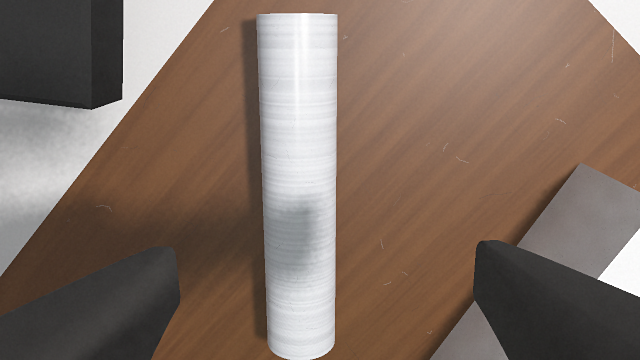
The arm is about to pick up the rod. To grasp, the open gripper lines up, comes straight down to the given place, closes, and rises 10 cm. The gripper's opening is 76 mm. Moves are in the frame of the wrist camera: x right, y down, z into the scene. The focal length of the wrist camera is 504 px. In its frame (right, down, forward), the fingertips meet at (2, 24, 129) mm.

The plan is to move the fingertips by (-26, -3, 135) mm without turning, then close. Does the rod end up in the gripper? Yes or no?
Yes
